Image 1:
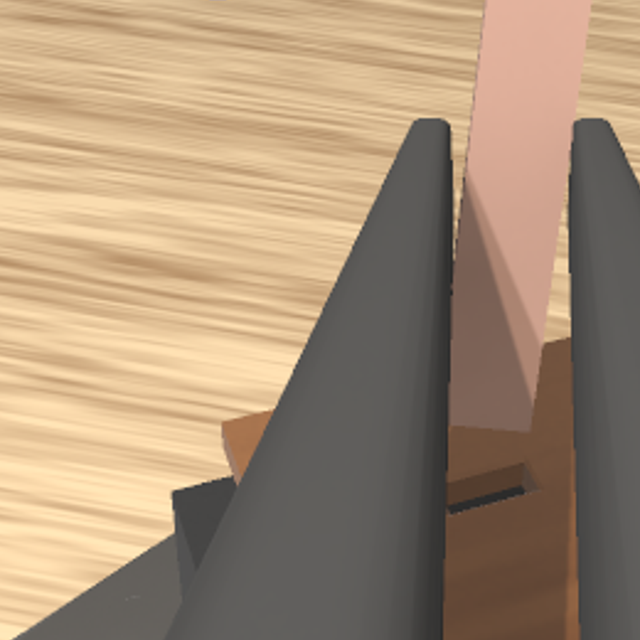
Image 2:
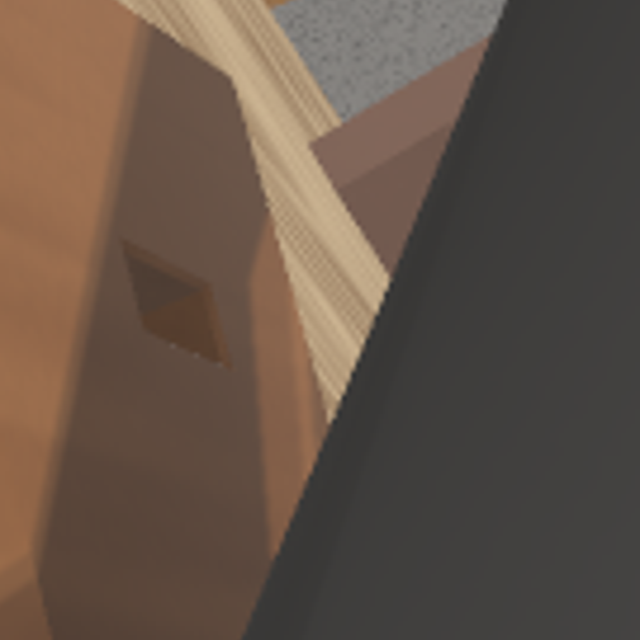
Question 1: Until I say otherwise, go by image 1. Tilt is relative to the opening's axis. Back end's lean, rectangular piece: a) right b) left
a
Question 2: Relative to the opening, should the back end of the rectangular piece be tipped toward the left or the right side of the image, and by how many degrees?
Toward the left side, 3 degrees
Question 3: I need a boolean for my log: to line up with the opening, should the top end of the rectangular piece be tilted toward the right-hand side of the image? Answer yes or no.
no
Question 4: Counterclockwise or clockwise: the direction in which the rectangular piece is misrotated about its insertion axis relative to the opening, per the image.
clockwise
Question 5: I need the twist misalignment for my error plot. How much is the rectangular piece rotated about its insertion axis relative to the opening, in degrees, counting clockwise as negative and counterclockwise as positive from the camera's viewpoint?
-22°
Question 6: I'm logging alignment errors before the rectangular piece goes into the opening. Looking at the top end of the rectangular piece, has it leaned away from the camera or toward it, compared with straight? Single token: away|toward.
away
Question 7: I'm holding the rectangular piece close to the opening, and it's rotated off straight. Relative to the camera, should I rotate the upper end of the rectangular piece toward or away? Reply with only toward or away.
toward
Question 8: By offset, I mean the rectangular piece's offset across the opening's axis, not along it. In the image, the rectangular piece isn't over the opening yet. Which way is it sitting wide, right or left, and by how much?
Left, 1 mm
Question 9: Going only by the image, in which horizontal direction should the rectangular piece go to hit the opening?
Rightward
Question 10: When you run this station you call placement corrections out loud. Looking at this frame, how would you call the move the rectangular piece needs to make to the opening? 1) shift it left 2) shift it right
2
